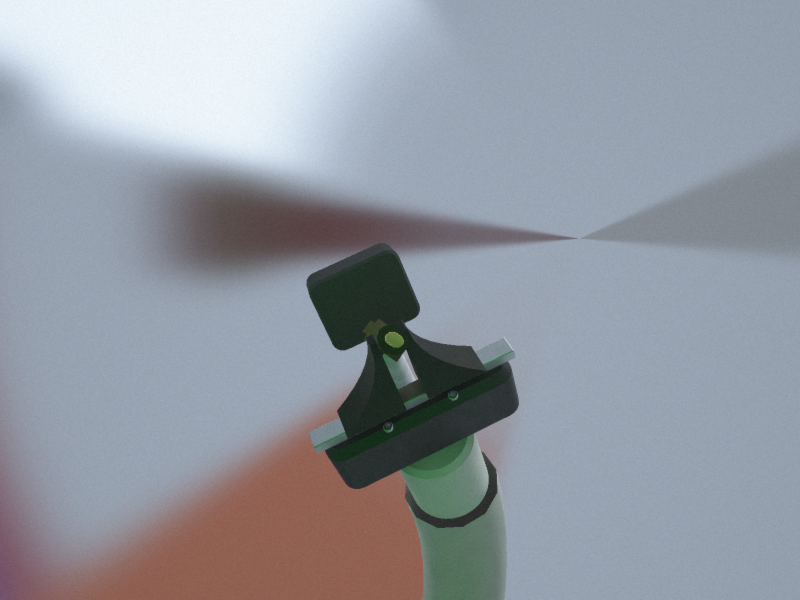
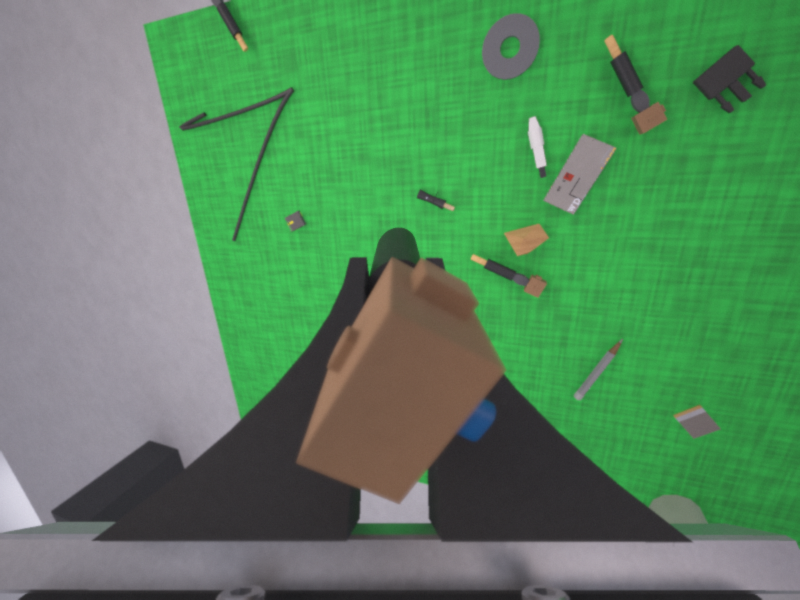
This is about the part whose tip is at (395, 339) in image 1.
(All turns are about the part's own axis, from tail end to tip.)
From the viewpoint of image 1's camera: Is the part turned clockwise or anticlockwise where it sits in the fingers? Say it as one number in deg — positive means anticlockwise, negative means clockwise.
29
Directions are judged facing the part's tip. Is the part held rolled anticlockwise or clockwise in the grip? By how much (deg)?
anticlockwise, 29°
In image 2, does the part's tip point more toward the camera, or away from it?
away
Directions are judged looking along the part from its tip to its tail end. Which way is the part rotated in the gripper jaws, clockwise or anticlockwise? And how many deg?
anticlockwise, 29°
